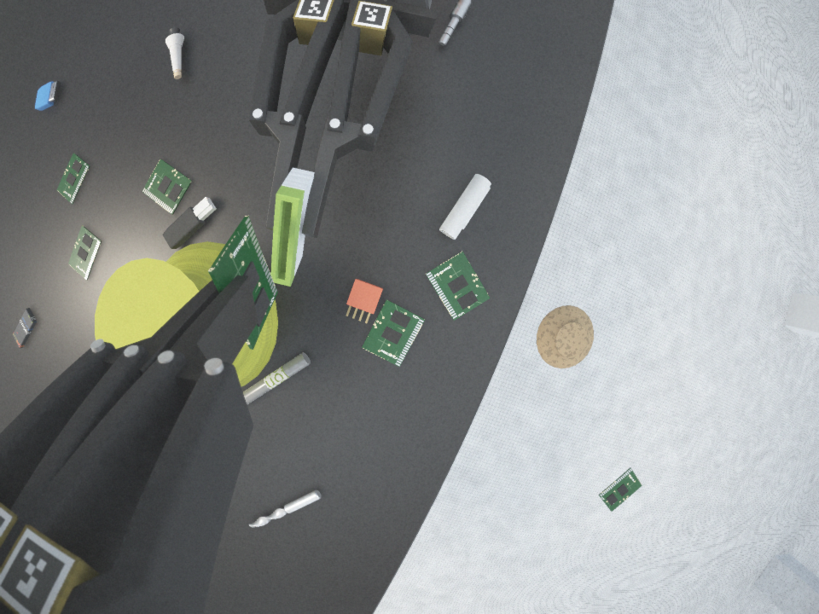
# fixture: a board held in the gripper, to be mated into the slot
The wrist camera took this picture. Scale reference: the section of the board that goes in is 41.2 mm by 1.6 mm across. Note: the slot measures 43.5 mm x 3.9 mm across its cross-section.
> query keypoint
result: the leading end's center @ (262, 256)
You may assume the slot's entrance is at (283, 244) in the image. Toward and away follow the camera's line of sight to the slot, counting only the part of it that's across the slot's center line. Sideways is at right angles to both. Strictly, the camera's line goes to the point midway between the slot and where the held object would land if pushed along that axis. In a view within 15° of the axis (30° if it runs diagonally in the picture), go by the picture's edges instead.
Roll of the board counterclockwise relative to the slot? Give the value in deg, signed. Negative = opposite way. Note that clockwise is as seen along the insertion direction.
19.9
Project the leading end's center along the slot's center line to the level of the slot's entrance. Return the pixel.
(269, 241)
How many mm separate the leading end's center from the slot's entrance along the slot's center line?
10.1 mm
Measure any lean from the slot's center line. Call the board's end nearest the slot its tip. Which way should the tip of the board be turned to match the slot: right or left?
Left
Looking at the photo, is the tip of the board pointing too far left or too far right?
It's pointing too far right.
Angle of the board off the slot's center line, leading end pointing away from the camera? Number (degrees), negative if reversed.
-1.8
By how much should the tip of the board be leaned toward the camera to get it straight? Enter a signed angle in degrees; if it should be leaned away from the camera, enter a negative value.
-1.8°
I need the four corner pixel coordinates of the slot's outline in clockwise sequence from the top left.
(282, 202), (291, 204), (284, 281), (276, 279)
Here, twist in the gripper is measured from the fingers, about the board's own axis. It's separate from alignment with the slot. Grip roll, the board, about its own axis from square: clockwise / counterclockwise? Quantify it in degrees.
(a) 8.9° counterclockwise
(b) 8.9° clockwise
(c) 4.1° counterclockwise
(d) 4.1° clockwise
c
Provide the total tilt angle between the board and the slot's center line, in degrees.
2.6
